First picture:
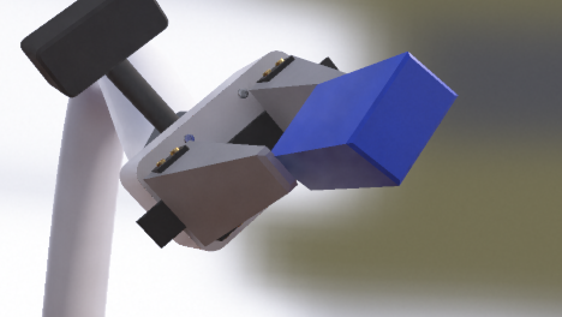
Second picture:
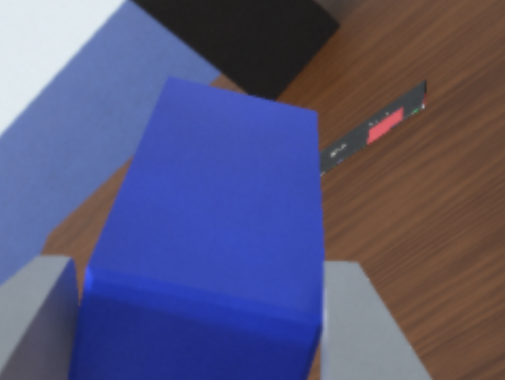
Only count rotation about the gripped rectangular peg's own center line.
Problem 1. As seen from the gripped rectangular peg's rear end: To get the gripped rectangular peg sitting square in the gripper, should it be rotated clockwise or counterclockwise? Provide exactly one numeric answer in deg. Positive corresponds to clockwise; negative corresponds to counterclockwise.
-13
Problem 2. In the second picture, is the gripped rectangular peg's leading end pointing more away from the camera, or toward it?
away
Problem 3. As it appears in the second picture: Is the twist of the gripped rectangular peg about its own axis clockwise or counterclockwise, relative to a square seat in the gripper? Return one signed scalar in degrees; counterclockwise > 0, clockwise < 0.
-13
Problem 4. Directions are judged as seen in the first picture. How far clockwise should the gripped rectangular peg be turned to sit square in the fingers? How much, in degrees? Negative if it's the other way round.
+13
